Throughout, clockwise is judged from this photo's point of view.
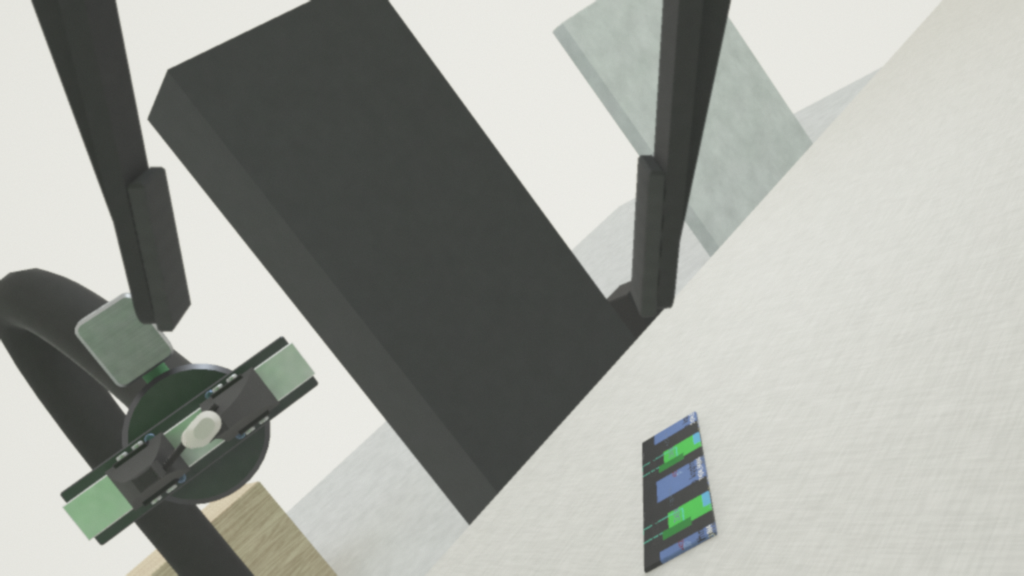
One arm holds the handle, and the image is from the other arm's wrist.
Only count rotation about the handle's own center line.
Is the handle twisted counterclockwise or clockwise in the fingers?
counterclockwise
